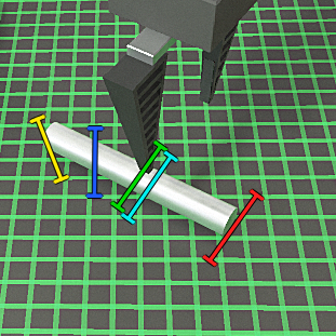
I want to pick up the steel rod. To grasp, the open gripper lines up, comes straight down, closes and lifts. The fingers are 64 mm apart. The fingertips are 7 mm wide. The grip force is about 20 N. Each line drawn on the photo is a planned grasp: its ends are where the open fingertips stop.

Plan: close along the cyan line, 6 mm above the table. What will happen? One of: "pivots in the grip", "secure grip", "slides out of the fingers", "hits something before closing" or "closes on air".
secure grip
